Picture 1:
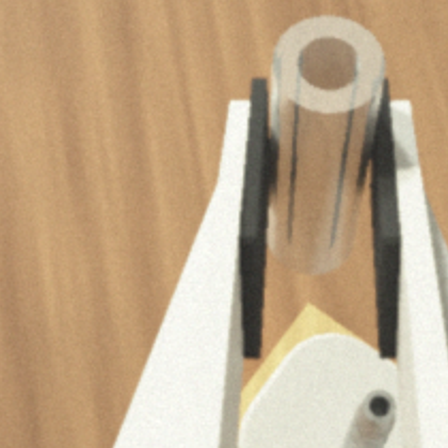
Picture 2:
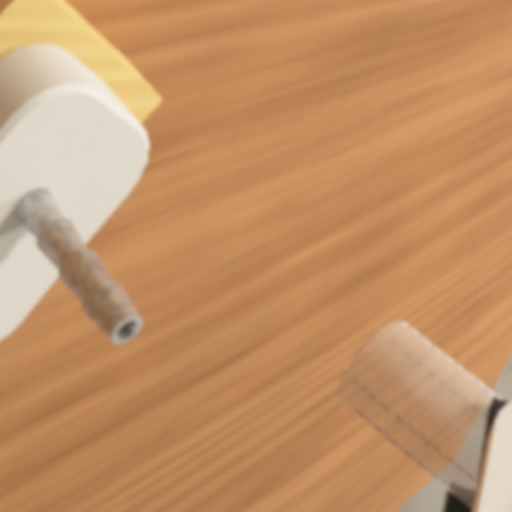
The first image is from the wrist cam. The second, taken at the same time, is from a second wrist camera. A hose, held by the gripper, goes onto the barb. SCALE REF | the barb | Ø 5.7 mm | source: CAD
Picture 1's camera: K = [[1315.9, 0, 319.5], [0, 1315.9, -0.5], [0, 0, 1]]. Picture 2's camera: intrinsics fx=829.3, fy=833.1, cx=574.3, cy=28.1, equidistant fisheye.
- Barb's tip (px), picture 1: [379, 406]
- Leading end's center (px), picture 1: [311, 233]
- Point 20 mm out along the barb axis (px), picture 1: [401, 355]
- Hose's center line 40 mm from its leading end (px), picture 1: [328, 68]
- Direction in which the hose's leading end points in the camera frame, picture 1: [-0.05, 0.56, 0.83]
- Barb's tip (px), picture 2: [127, 330]
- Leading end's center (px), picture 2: [372, 359]
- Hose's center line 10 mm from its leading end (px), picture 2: [442, 417]
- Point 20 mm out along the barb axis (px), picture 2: [239, 458]
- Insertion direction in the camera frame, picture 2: [-0.78, -0.52, 0.34]
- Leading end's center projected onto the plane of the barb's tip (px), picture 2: [241, 233]
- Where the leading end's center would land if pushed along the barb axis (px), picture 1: [297, 299]
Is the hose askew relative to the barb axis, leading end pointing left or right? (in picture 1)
Right
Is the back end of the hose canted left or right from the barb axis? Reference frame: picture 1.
Left
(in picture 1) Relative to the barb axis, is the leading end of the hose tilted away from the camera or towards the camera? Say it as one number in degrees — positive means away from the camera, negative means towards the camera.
1
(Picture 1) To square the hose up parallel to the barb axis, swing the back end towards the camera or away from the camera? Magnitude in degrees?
Away, 1°
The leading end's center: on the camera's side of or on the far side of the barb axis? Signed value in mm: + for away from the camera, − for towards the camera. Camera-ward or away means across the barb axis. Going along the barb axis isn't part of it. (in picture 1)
10.5
